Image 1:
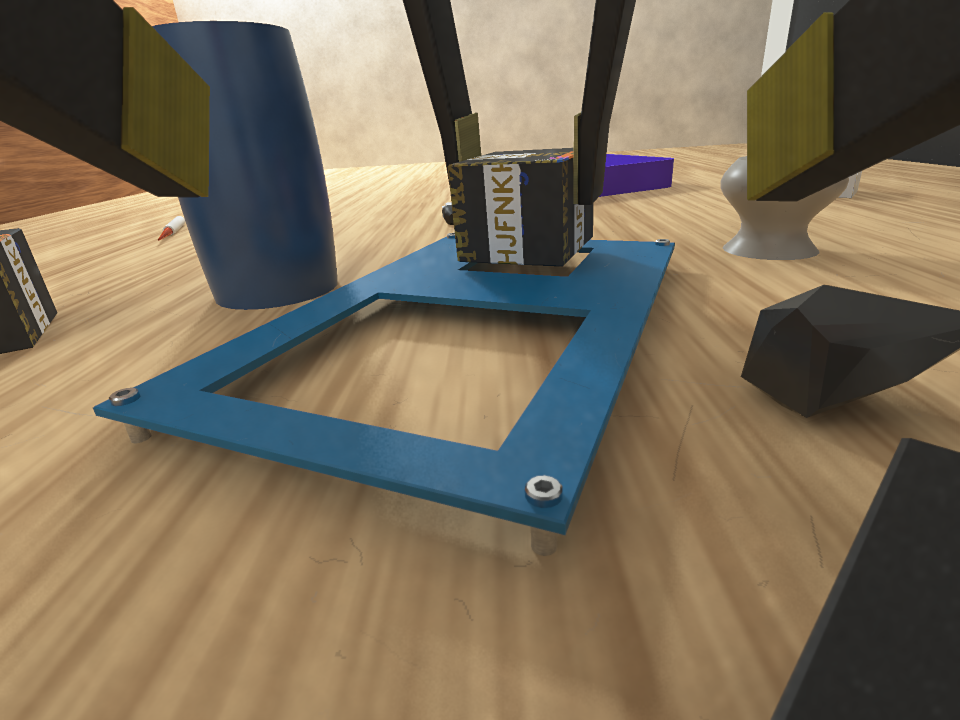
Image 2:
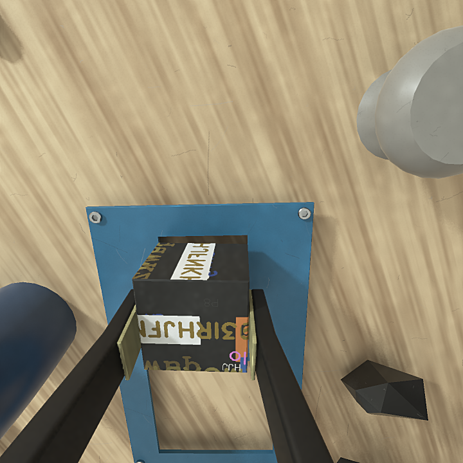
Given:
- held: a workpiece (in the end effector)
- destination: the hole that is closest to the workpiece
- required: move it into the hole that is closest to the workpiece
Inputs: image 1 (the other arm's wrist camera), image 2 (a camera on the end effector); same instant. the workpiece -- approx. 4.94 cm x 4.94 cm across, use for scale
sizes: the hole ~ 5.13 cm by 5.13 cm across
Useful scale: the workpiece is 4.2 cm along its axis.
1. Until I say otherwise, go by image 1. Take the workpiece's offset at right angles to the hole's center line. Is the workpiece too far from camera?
No

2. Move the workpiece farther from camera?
Yes

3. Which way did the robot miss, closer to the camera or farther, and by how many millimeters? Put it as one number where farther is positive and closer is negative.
-1.3 mm
